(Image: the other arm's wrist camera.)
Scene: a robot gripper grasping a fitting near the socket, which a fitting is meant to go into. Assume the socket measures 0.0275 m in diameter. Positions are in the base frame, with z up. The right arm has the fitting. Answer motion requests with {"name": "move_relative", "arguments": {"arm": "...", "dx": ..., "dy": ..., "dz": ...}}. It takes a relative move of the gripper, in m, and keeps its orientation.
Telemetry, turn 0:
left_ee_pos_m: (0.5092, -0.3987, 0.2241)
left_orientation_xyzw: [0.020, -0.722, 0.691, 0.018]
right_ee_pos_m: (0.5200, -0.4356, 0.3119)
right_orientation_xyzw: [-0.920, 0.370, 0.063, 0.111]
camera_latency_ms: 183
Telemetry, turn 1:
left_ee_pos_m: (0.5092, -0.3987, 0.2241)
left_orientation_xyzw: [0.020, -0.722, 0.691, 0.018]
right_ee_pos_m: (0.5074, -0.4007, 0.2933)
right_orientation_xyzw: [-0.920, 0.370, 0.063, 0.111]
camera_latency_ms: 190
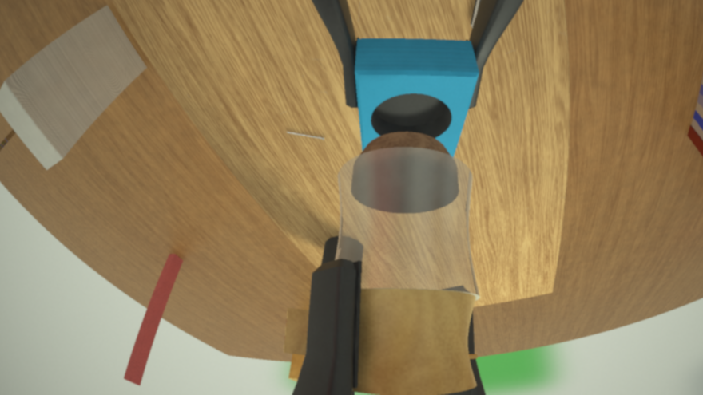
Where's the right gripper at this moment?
(0.5074, -0.4007, 0.2933)
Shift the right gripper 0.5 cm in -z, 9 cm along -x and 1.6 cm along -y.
{"name": "move_relative", "arguments": {"arm": "right", "dx": -0.0900, "dy": -0.0160, "dz": -0.0050}}
